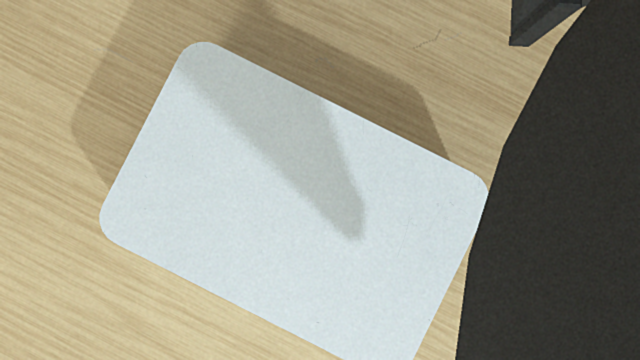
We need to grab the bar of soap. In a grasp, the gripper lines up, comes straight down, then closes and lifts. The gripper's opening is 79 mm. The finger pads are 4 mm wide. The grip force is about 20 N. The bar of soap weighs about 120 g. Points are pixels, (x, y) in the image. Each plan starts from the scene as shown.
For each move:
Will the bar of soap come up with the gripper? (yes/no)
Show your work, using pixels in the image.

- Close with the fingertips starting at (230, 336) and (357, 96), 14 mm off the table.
Way in: clear.
The fingers overlap it by 14 mm from their tips.
Width at the pads: 59 mm
Once gripped, the pads press on it head-on.
Weight: about 120 g
Center of mass: (296, 207), 1 mm horizontally from the middle of where it's gripped
The pads can hold that.
Answer: yes

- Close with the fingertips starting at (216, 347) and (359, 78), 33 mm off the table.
Way in: clear.
Between the pads: nothing. They close 6 mm short of it.
Answer: no

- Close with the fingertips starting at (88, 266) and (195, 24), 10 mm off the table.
Way in: clear.
The fingers overlap it by 14 mm from their tips.
They only catch its edge, so the first finger pushes it aside.
Answer: no

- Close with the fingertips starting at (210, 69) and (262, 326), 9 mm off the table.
Way in: a finger hits the bar of soap at (191, 55).
Answer: no

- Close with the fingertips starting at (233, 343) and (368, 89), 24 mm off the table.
Way in: clear.
The fingers overlap it by 4 mm from their tips.
Width at the pads: 59 mm
Once gripped, the pads press on it head-on.
Weight: about 120 g
Center of mass: (296, 207), 3 mm horizontally from the middle of where it's gripped
The pads can hold that.
Answer: yes

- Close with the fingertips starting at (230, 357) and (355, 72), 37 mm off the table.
Way in: clear.
Between the pads: nothing. They close 9 mm short of it.
Answer: no
